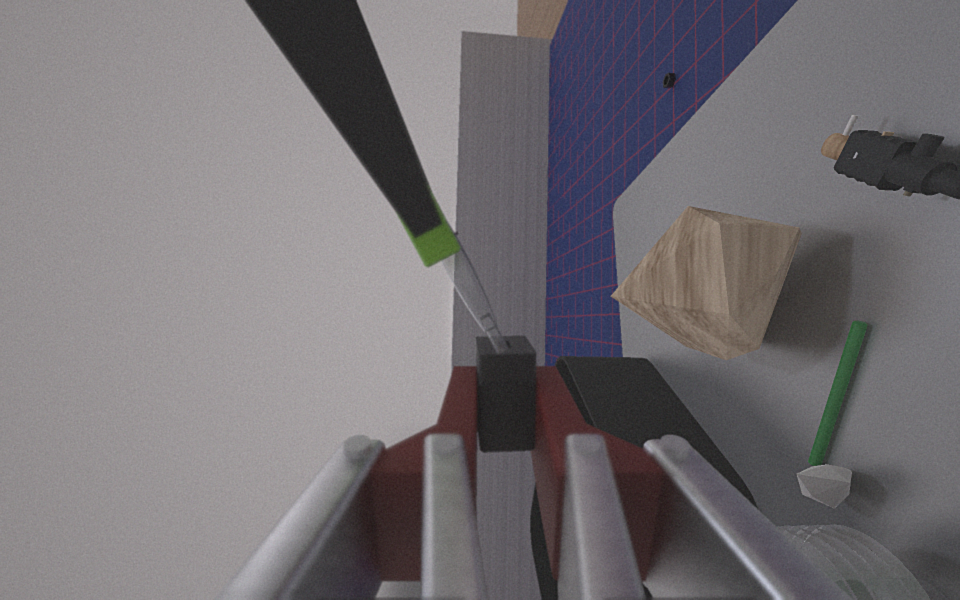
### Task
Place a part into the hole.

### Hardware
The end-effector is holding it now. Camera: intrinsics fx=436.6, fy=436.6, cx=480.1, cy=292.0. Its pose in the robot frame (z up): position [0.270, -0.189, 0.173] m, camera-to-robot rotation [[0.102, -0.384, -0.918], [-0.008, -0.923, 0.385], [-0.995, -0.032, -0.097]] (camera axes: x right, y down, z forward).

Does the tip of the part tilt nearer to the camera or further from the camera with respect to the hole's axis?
nearer
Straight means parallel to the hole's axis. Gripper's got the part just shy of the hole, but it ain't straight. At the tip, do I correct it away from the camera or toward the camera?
Away
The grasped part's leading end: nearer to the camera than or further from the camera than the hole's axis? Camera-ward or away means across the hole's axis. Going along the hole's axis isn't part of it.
nearer
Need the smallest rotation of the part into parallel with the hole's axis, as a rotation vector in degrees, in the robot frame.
[-22, 14, -20]
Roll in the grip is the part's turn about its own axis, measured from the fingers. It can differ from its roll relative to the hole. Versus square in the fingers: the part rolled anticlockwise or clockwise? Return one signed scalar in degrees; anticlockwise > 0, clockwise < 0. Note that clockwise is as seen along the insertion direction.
5
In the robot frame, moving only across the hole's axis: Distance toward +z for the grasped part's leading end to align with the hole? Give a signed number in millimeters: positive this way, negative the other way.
-2.1
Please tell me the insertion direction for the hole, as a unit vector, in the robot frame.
[-0.51, -0.86, -0.06]
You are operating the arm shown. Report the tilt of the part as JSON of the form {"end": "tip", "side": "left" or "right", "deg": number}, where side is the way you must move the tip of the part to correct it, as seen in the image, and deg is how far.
{"end": "tip", "side": "left", "deg": 28}
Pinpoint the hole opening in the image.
(503, 344)
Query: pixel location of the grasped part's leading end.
(503, 351)
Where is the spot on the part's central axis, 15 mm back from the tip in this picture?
(471, 290)
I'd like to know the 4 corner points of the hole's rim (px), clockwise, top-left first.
(496, 341), (508, 340), (511, 347), (499, 348)
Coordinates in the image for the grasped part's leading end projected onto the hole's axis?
(503, 336)
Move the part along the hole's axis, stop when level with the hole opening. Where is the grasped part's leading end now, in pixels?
(503, 360)
